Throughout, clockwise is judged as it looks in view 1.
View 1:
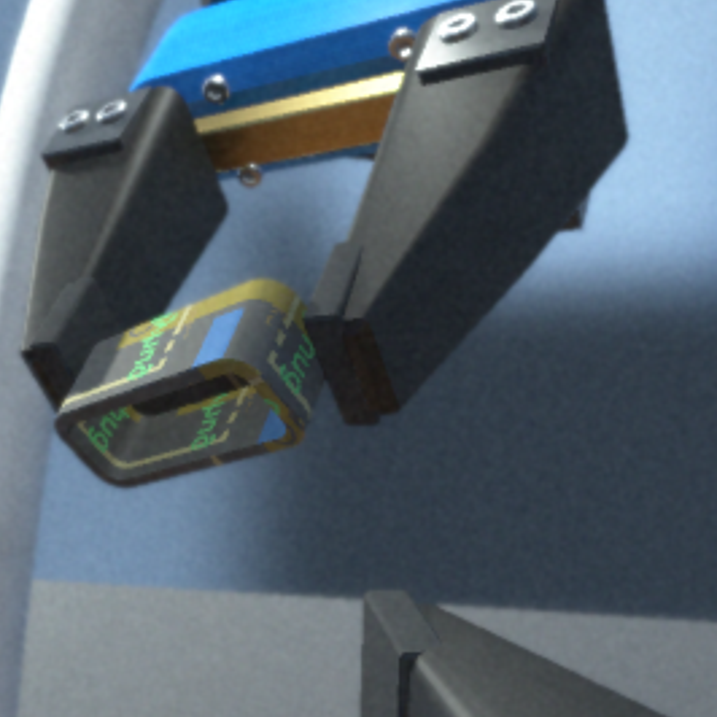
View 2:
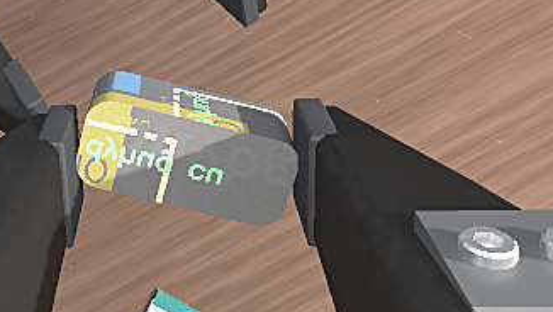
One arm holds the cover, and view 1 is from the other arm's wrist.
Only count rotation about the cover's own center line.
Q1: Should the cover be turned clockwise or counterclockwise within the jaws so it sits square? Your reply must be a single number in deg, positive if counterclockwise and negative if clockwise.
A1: -16
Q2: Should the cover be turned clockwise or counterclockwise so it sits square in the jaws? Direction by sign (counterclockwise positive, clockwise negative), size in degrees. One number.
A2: -16
